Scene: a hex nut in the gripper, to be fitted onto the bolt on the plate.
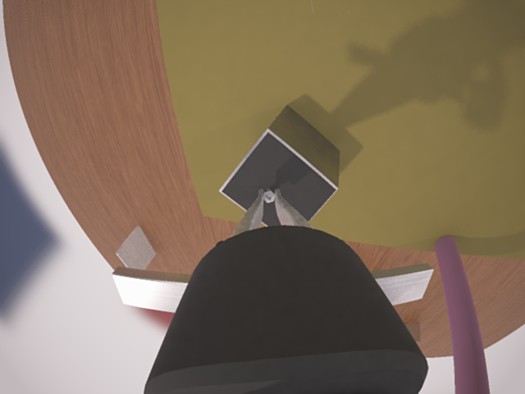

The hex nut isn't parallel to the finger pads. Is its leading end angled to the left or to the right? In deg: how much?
Can't tell exactly from this view: somewhere between 16° left and 24° right. I'd look again from closer, or from another side.

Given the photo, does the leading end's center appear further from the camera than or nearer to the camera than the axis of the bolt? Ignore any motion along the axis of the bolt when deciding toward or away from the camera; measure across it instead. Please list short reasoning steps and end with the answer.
Leading end at (269, 194), bolt at (269, 194)
Gap along the axis ≈ 7.3 mm
Pushed straight on, it lands at (269, 192)
Its miss has a component of 1.8 px nearer to the camera
Scale that way ≈ 1.08 px/mm
Offset = 1.8 / 1.08 = 1.7 mm
=> nearer

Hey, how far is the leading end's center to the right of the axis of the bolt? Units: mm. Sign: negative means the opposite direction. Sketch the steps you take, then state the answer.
Leading end at (269, 194), bolt at (269, 194)
Gap along the axis ≈ 7.3 mm
Pushed straight on, it lands at (269, 192)
Its miss has a component of 0.5 px to the left
Scale that way ≈ 1.12 px/mm
Offset = 0.5 / 1.12 = 0.4 mm
=> -0.4
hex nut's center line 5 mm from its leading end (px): (269, 196)
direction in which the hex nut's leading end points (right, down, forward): [0.05, -0.32, 0.95]
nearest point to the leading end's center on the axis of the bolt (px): (270, 196)
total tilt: 4°
